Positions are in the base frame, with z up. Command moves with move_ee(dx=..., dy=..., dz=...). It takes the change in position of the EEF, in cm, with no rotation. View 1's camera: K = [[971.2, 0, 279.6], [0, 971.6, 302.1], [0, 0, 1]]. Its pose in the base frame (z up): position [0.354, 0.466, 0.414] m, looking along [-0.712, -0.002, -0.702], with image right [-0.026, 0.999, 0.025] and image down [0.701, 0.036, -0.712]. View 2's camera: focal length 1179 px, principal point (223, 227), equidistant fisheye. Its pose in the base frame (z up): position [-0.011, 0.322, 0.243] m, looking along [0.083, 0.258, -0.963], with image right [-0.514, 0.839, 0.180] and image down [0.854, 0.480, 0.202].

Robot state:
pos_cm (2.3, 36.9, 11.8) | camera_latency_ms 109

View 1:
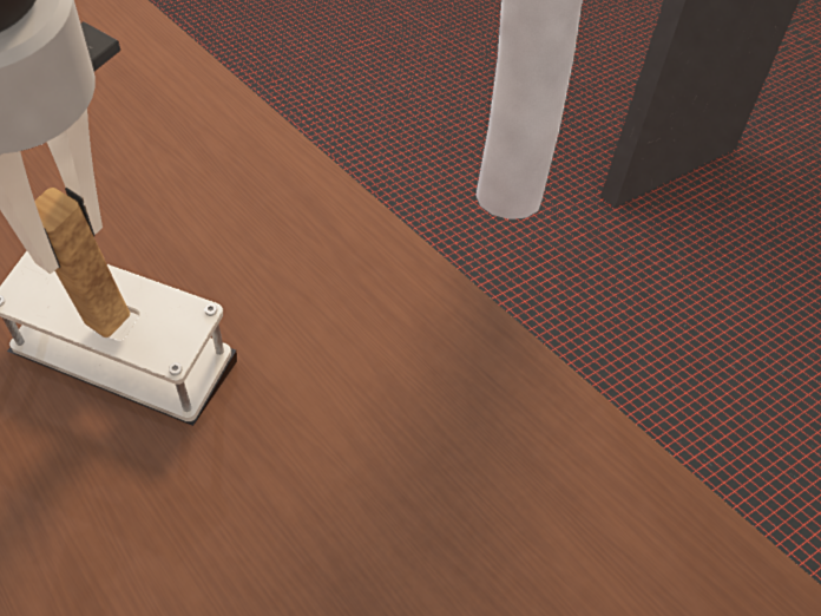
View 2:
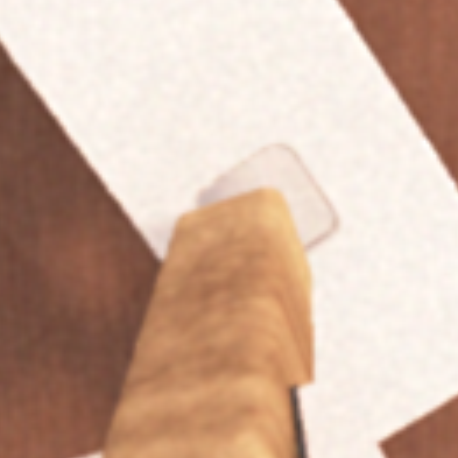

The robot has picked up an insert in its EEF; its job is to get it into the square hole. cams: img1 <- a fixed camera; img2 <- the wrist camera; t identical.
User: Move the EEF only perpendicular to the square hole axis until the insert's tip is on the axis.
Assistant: move_ee(dx=-0.5, dy=0.2, dz=0.1)
